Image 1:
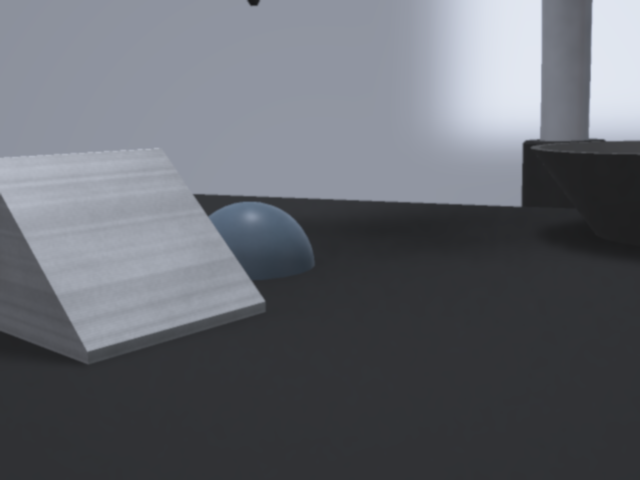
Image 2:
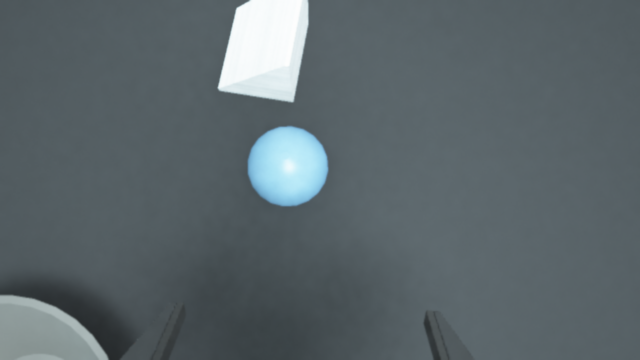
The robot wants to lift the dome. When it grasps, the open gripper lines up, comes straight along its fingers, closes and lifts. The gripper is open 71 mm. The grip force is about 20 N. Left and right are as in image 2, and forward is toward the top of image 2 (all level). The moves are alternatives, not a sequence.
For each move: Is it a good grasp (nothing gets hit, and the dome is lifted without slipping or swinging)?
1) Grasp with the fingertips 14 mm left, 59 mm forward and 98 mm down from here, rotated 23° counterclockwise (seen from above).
No.
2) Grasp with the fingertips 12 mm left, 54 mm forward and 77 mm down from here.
No.
